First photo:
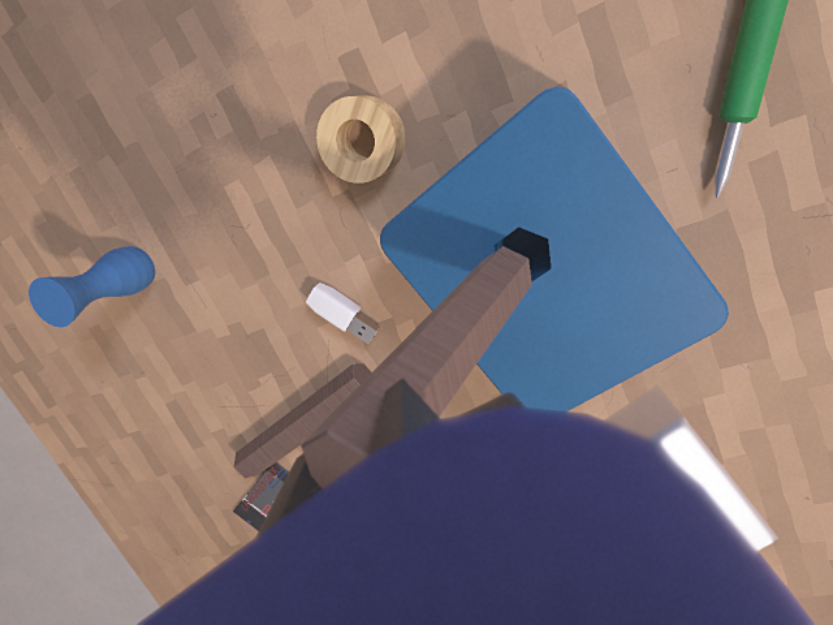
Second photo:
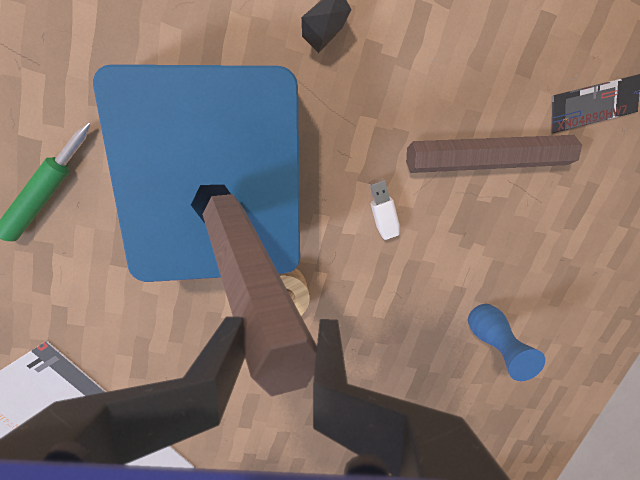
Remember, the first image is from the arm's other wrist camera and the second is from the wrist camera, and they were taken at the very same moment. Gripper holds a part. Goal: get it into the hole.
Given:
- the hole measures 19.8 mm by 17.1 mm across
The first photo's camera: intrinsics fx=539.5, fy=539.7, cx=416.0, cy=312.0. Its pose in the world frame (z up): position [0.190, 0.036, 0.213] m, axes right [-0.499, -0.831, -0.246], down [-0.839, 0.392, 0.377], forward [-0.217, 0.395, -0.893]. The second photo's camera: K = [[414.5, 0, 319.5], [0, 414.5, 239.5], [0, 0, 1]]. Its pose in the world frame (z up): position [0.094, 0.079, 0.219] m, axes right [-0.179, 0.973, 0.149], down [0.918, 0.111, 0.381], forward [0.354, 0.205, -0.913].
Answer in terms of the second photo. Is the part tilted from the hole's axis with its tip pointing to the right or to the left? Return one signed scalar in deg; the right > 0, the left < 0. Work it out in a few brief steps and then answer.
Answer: Tip at (223, 211)
50 mm back along its center line: (248, 271)
If it were straight, that would be at (213, 264)
The difference has a component of 36.1 px to the right
At about 3.31 px/mm, that's 36.1 / 3.31 = 10.9 mm
Its tail end leans asin(10.9 / 50) = 13° that way, so its tip points to the left
Answer: -13
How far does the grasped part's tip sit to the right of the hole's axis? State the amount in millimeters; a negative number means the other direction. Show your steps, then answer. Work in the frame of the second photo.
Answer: Tip at (223, 211), hole at (214, 204)
Gap along the axis ≈ 8.9 mm
Pushed straight in, it lands at (225, 205)
Its miss has a component of 10.7 px to the right
Scale that way ≈ 2.4 px/mm
Offset = 10.7 / 2.4 = 4.5 mm
Answer: 4.5
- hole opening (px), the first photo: (522, 256)
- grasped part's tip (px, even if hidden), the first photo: (507, 271)
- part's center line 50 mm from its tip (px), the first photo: (443, 348)
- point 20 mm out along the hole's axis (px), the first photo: (517, 276)
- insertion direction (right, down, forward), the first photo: [0.25, -0.38, 0.89]
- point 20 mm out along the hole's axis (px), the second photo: (209, 219)
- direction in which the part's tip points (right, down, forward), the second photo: [-0.35, -0.43, 0.83]
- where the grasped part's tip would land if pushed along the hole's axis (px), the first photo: (510, 263)
